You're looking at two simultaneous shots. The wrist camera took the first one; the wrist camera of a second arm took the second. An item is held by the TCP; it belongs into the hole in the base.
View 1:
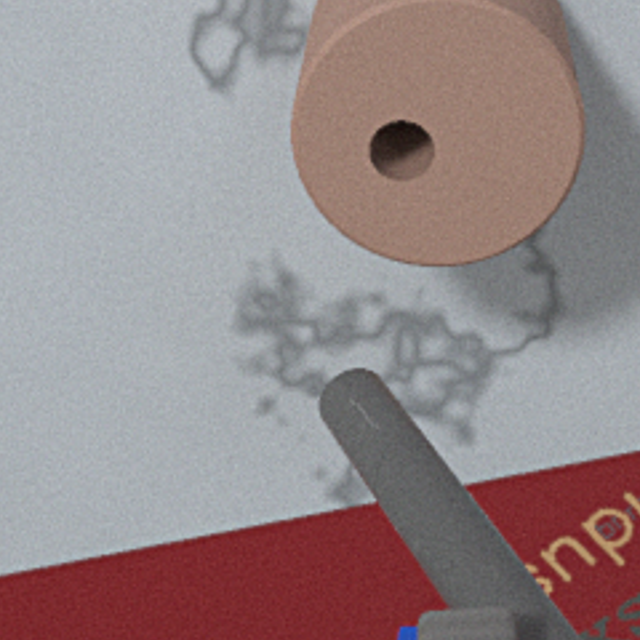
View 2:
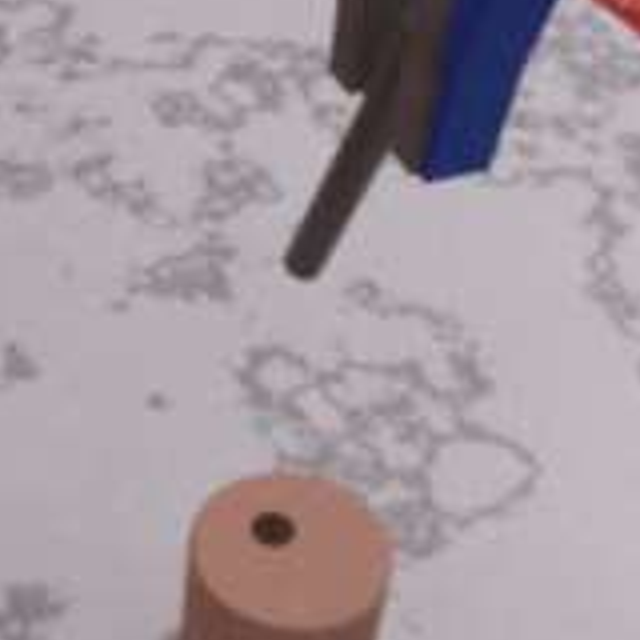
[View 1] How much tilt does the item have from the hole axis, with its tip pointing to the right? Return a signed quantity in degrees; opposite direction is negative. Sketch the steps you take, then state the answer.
Tip at (350, 397)
30 mm back along its center line: (481, 579)
If it were straight, that would be at (332, 605)
The difference has a component of 147.4 px to the right
At about 13.37 px/mm, that's 147.4 / 13.37 = 11.0 mm
Its back end leans asin(11.0 / 30) = 22° that way, so its tip points to the left
Answer: -22
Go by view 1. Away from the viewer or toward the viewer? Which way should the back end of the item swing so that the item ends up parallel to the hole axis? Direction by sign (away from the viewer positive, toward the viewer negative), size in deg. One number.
3
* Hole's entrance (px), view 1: (401, 151)
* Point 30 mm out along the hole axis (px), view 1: (397, 259)
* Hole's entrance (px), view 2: (272, 529)
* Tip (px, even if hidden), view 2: (302, 264)
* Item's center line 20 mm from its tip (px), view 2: (337, 198)
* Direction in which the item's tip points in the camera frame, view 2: [-0.21, 0.43, 0.88]
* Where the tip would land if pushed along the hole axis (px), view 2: (266, 513)
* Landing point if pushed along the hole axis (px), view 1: (372, 149)
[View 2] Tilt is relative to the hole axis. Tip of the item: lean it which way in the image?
Right
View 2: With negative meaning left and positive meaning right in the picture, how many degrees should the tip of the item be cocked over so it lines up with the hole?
10°
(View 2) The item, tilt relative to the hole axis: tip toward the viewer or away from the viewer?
Away
